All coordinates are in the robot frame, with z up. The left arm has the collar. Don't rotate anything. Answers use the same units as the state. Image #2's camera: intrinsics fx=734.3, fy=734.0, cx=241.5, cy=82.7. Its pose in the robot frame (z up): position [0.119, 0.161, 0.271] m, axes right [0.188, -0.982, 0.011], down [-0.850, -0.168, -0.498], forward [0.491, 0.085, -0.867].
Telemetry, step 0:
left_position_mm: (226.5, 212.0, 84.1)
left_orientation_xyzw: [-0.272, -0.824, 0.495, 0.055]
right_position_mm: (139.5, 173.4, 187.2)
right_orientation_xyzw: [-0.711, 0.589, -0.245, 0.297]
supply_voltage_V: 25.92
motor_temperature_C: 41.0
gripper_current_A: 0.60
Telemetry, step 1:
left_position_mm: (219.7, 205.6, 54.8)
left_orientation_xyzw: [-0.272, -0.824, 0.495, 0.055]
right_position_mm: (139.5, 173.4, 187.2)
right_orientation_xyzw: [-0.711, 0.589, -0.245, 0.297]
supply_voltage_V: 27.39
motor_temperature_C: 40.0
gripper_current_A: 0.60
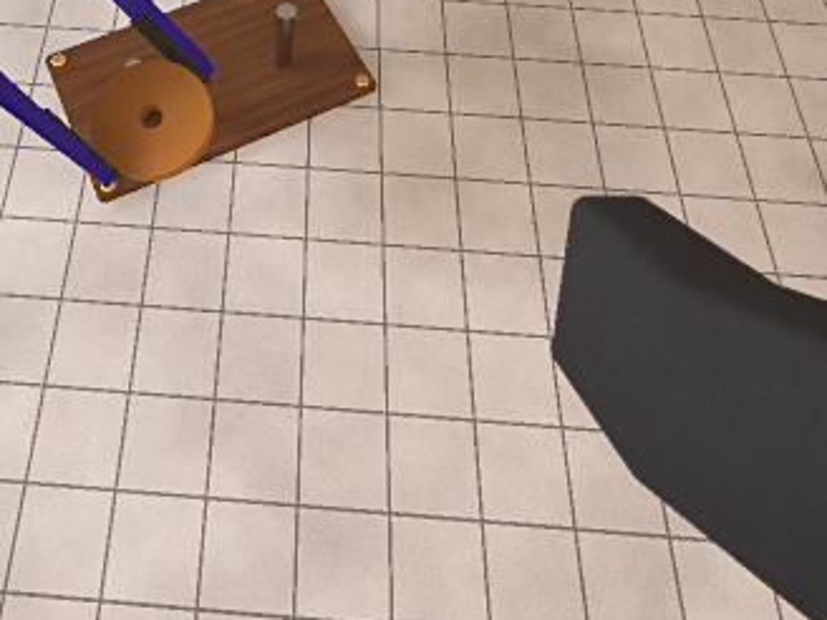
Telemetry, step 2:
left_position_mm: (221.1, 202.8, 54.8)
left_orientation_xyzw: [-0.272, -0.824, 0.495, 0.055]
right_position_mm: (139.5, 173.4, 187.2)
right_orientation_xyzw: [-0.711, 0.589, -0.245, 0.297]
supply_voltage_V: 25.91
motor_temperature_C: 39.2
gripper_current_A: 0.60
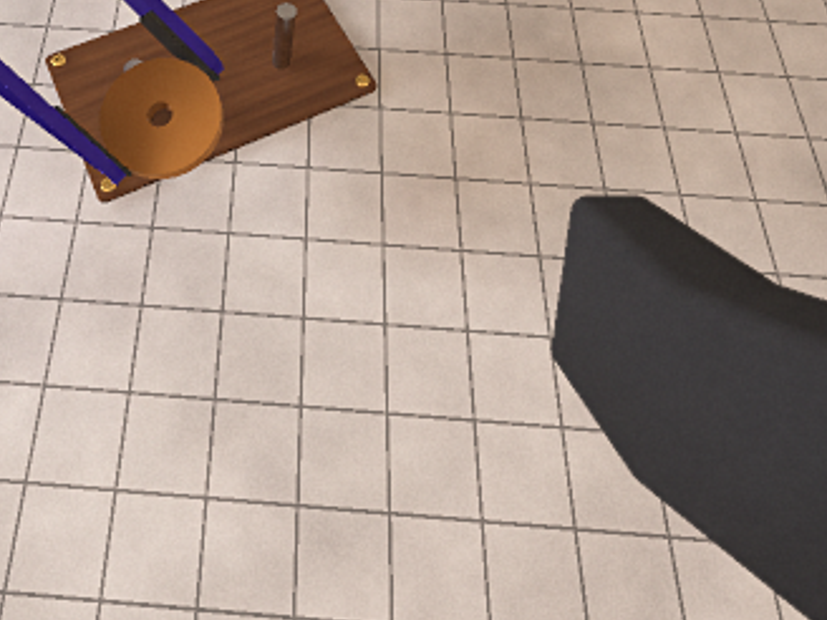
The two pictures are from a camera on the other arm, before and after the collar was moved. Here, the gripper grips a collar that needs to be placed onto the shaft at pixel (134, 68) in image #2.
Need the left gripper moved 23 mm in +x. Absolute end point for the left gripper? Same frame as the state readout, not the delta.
(244.1, 202.8, 54.8)
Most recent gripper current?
0.60 A
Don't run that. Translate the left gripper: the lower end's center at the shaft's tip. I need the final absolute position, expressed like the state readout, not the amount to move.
(247.2, 221.6, 39.8)
